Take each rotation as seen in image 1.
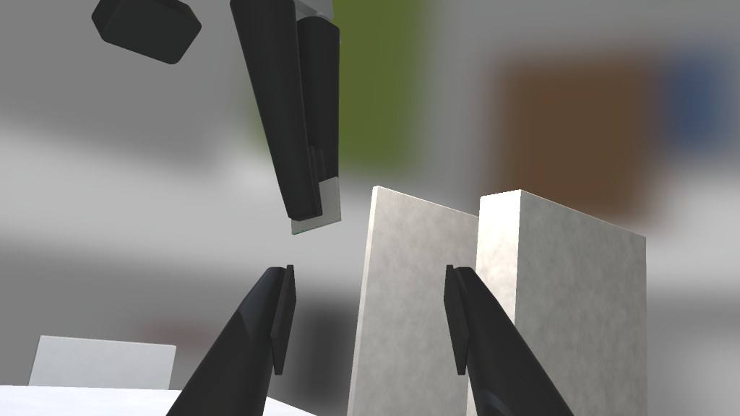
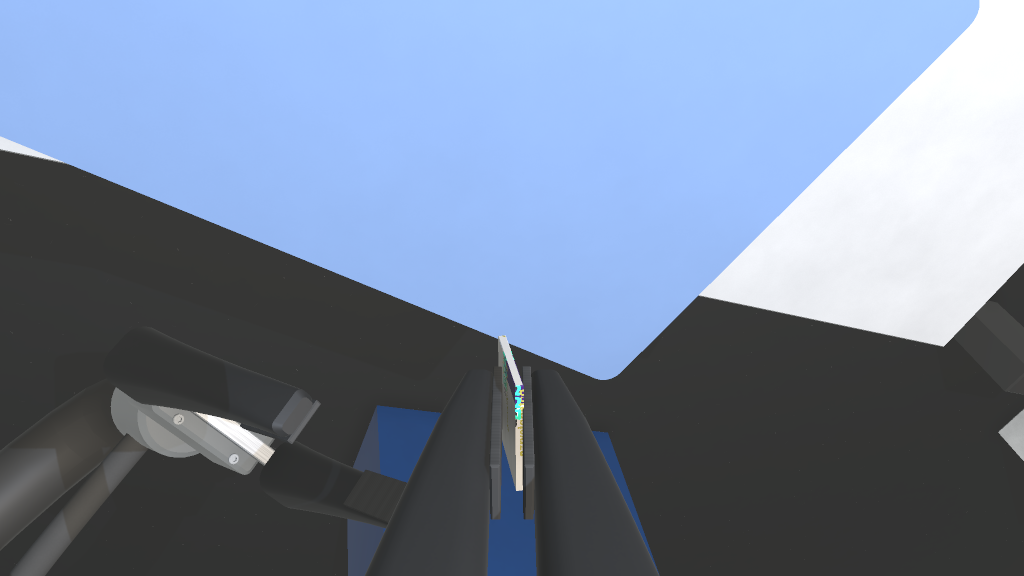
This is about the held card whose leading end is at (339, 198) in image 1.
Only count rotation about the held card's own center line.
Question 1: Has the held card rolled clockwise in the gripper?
yes
